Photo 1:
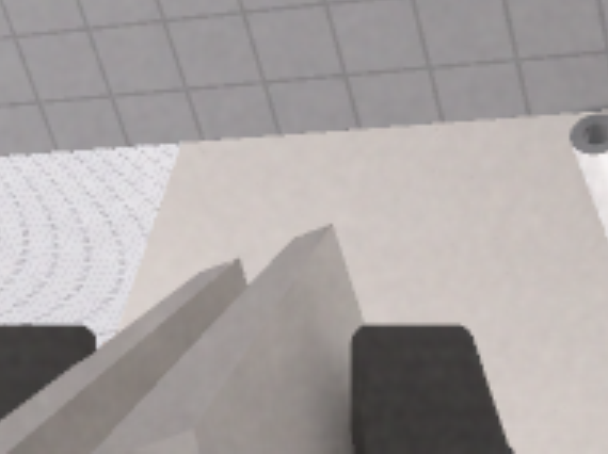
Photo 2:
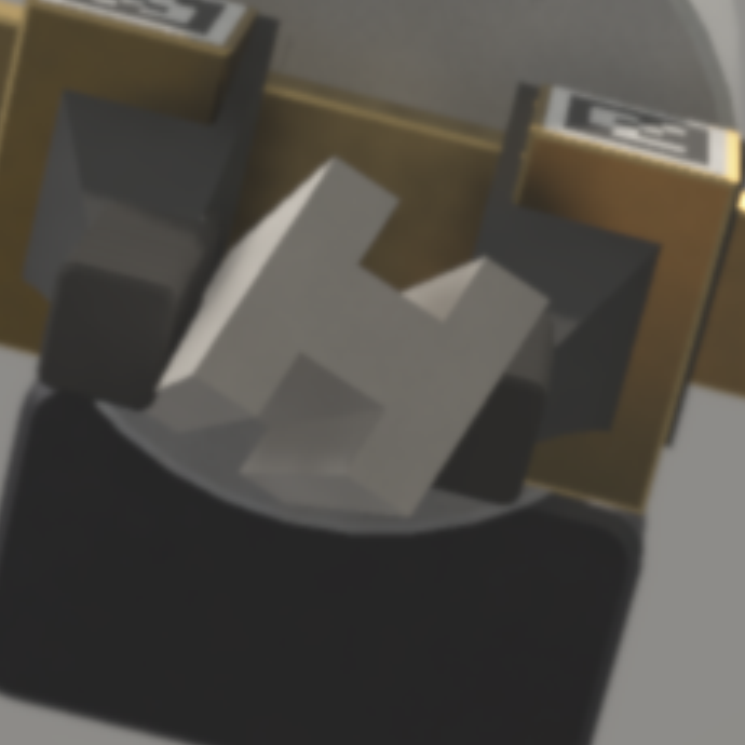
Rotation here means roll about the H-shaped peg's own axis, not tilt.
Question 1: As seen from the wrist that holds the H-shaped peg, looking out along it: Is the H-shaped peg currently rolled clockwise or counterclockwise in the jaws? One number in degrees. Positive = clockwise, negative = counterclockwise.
-18
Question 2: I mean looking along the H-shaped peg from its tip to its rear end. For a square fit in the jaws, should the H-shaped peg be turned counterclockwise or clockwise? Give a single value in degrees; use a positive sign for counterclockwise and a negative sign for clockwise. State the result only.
18
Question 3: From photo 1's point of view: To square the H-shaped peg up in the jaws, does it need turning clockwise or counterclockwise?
clockwise
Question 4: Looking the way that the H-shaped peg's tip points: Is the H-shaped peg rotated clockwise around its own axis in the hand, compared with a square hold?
no
